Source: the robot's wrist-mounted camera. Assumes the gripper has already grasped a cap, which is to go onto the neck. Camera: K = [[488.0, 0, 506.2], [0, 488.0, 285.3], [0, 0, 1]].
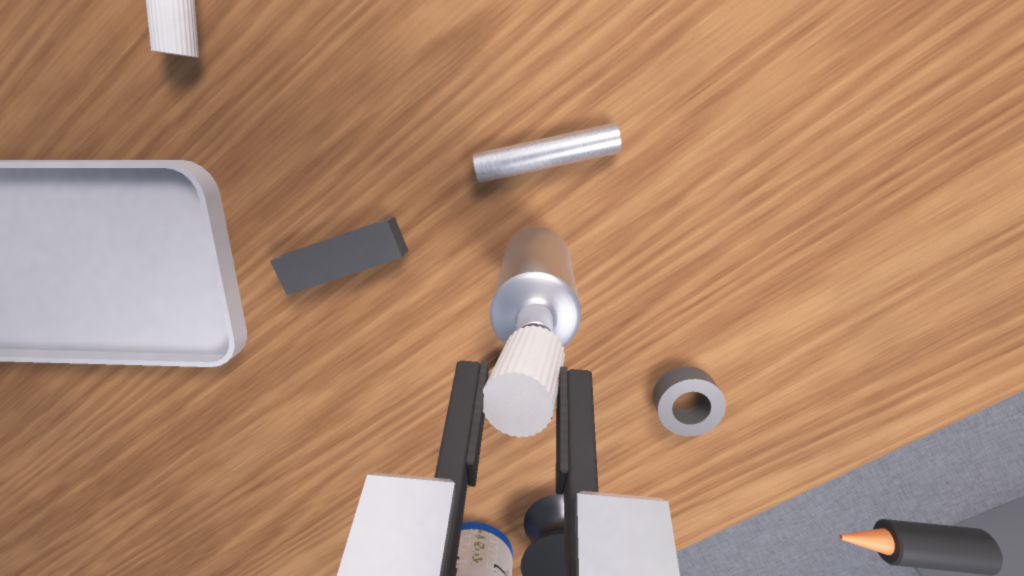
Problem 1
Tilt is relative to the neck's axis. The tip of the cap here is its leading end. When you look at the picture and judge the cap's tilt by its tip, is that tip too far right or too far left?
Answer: The tip is too far right.
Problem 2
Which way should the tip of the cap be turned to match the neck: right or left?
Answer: Left
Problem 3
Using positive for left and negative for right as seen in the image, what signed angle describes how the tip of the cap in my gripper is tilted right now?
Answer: -7.9°
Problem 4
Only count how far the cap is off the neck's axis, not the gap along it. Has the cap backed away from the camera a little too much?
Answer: No
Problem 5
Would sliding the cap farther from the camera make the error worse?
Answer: No
